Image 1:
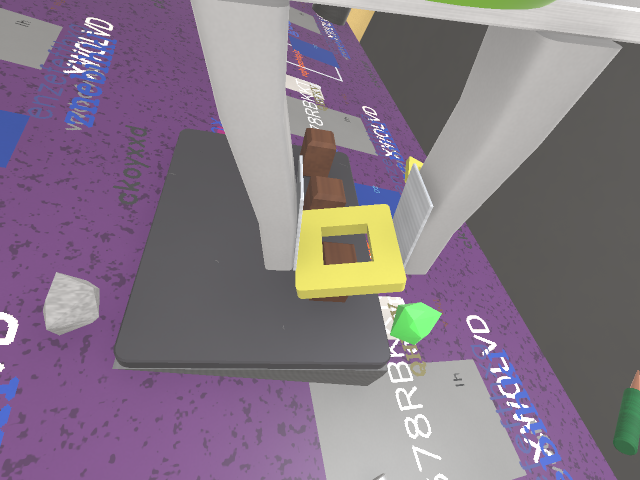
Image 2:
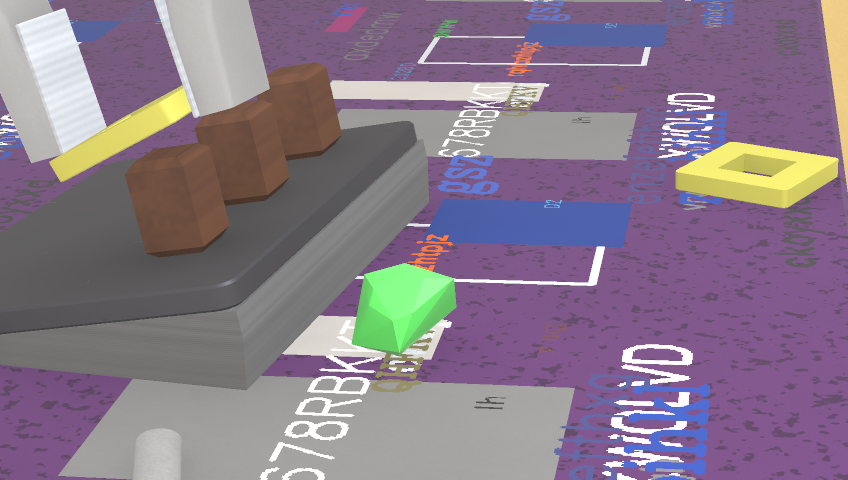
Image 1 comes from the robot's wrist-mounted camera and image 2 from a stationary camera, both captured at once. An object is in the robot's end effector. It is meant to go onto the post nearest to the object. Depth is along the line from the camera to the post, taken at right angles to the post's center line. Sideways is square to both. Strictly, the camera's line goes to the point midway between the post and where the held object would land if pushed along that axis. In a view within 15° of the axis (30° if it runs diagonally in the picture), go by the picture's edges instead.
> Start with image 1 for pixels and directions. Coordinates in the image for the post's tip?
[339, 254]
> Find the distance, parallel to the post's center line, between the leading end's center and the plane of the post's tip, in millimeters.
6.7 mm
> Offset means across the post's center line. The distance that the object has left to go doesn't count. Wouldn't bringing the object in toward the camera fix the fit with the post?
No
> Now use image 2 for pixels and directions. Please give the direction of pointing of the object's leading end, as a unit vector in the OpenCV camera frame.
[0.48, 0.86, 0.16]
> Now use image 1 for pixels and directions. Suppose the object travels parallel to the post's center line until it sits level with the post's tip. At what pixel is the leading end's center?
[341, 263]
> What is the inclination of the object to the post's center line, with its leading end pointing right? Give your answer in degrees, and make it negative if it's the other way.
16
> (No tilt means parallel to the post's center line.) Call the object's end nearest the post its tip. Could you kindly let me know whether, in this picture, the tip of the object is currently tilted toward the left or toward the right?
The tip is tilted toward the right.
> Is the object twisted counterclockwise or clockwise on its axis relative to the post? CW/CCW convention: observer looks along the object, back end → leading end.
Clockwise
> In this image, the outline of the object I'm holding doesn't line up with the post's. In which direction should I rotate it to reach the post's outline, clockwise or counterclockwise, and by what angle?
Counterclockwise, 2°.
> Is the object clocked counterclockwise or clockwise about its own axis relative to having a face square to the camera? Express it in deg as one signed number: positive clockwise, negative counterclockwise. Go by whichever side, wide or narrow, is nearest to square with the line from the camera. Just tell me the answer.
-5
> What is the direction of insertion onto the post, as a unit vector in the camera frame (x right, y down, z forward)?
[-0.23, 0.64, 0.73]
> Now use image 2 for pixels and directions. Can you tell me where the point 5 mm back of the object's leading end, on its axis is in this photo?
[141, 112]
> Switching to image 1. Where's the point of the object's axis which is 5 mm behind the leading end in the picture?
[346, 244]
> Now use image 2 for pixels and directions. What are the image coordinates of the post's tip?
[165, 152]
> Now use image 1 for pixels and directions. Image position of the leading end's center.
[346, 252]
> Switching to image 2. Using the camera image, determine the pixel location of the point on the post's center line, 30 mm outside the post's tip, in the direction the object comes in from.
[134, 32]
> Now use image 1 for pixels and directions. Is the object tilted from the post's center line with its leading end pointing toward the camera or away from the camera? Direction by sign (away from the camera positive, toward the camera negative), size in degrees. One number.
8
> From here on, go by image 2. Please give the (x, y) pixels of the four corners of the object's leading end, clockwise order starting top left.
[58, 184], [131, 138], [242, 79], [175, 122]
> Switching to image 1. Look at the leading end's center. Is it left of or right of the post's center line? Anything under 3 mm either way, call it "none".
none
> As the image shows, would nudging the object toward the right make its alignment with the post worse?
Yes
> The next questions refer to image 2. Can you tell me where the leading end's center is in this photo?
[152, 130]
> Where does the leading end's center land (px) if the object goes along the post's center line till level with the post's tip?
[159, 157]
